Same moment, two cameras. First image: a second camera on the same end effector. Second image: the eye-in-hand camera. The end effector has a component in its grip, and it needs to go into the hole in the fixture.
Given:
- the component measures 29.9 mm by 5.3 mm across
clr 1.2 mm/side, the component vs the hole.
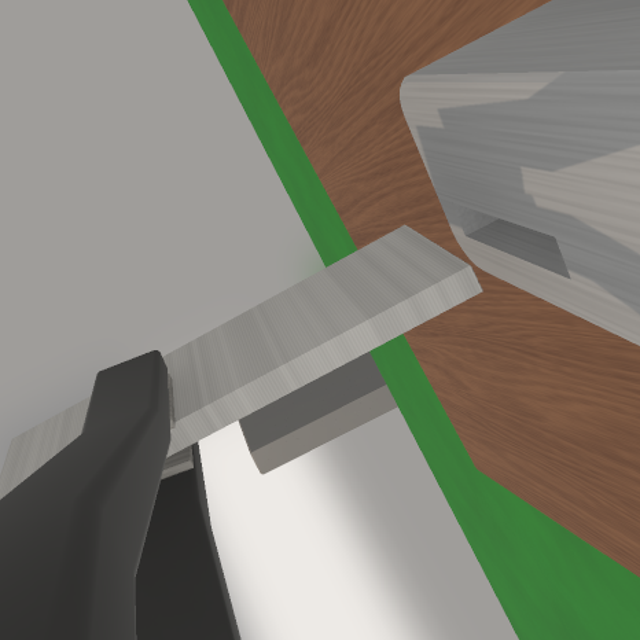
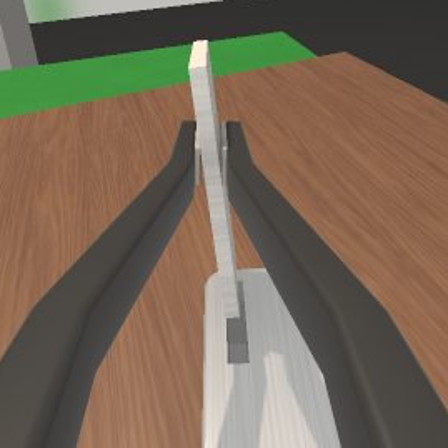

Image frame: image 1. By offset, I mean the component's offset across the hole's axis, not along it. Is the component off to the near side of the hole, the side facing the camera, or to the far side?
far
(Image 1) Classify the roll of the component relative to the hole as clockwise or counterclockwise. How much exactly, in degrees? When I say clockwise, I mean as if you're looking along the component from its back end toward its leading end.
0°
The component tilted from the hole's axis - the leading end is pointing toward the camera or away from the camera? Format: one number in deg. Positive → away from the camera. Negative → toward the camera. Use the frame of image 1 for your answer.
-5
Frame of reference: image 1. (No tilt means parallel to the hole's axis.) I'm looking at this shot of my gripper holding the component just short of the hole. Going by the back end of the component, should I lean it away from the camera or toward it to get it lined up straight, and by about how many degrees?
Toward the camera, 5°
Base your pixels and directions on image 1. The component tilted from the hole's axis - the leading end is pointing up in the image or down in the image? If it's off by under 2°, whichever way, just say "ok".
ok
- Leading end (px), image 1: [440, 254]
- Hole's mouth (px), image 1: [504, 236]
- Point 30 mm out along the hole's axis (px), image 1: [350, 314]
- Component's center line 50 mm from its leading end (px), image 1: [206, 379]
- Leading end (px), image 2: [230, 283]
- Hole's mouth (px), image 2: [235, 318]
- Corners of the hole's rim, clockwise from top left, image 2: [224, 281], [242, 280], [249, 363], [227, 364]
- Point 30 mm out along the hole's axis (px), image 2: [232, 259]
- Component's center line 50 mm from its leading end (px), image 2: [215, 174]
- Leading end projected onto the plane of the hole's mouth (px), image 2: [231, 299]
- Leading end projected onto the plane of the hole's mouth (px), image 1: [482, 232]
